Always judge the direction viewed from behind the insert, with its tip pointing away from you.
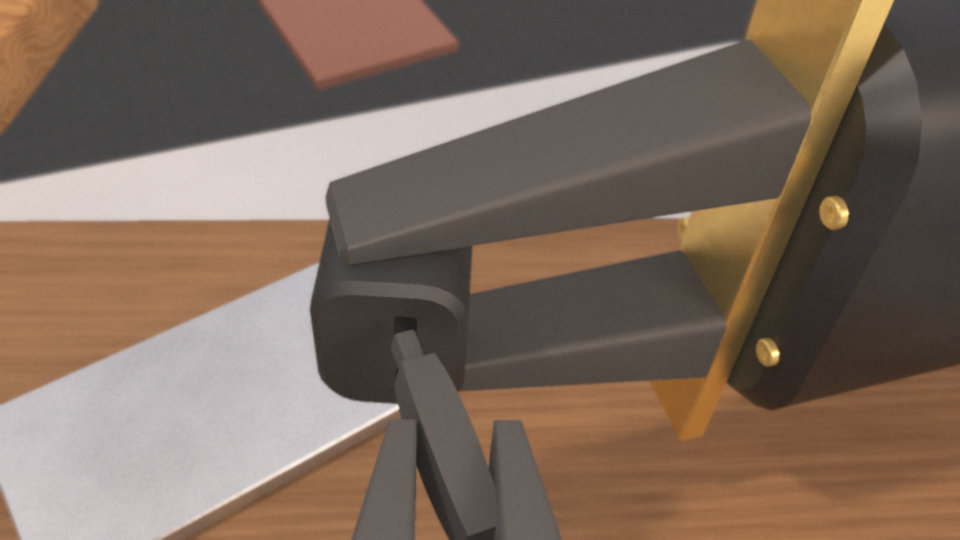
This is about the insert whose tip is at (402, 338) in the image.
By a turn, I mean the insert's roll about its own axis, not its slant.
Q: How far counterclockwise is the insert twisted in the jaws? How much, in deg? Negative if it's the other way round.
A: -10.0
